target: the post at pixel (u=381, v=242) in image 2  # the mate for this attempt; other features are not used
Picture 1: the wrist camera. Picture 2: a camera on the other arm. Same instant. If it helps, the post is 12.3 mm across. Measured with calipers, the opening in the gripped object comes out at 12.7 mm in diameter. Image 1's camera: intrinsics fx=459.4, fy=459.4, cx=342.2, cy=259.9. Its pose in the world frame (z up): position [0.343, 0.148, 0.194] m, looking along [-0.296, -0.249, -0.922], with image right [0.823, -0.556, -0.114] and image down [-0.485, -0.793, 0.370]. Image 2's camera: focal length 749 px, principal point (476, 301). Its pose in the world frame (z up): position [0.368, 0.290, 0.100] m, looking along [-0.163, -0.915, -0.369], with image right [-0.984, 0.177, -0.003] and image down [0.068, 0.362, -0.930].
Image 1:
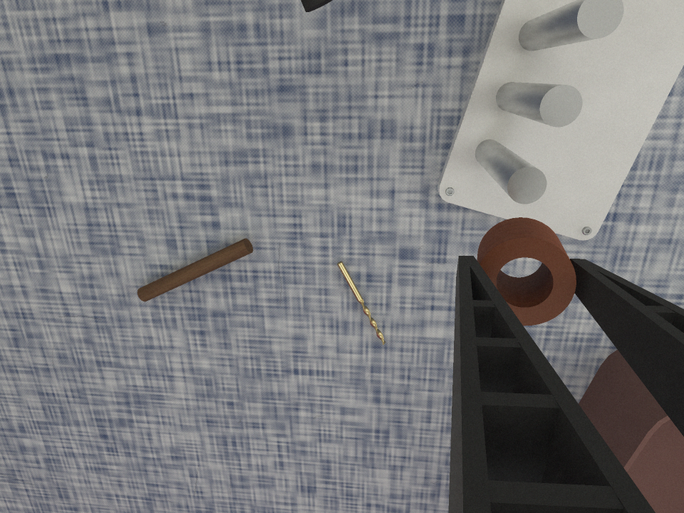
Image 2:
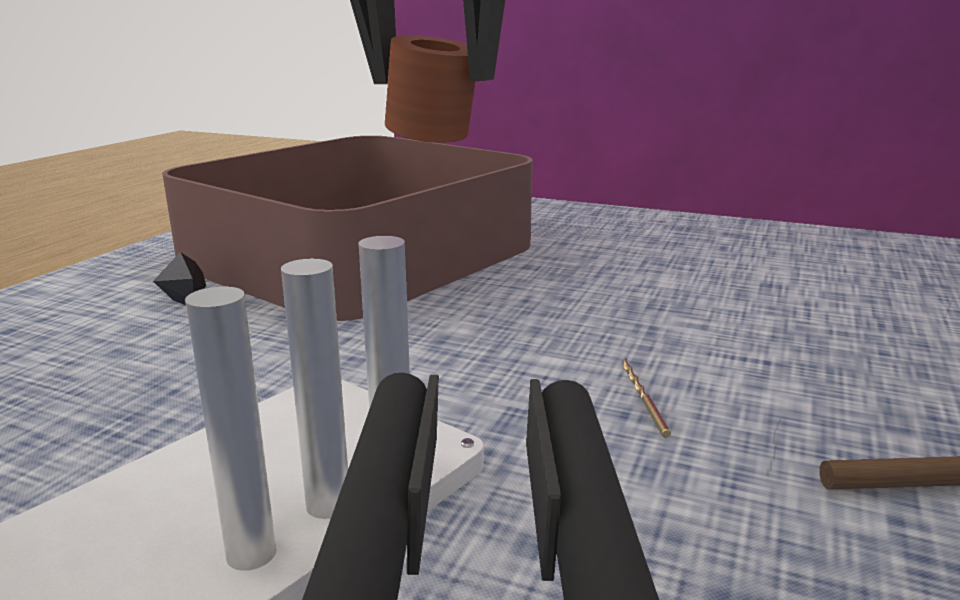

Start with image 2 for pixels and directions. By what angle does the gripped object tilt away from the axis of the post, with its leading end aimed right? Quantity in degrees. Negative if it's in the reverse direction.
-7.2
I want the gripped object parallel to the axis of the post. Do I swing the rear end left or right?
left
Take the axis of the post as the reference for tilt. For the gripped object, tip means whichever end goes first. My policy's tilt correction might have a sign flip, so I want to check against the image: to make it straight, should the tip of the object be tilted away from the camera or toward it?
The tip should be tilted toward the camera.
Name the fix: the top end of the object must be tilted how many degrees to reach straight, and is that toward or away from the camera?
7.9 degrees away from the camera
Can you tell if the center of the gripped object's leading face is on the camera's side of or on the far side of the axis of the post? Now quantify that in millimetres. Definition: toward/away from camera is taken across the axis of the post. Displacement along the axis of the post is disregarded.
8.6 mm to the far side
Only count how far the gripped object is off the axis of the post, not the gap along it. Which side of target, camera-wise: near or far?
Far.
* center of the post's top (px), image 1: (526, 185)
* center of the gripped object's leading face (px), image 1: (518, 256)
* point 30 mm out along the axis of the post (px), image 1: (555, 210)
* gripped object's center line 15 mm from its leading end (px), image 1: (522, 273)
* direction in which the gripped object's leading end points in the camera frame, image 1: [0.29, -0.30, 0.91]
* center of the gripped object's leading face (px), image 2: (426, 129)
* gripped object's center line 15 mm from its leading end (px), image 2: (432, 72)
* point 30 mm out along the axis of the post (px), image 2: (375, 128)
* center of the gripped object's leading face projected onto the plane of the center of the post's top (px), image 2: (429, 231)
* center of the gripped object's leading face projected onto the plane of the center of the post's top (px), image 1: (498, 226)
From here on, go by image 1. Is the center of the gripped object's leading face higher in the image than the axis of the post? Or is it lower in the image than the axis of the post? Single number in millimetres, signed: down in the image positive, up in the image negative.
13.9
